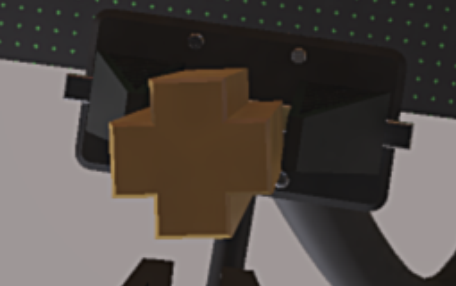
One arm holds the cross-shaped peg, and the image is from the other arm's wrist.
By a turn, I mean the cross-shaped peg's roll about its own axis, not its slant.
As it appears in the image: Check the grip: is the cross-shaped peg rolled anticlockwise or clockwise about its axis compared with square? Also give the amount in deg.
anticlockwise, 10 degrees
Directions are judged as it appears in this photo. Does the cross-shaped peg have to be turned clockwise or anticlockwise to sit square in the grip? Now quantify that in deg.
clockwise, 10 degrees
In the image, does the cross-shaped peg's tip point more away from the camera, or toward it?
toward
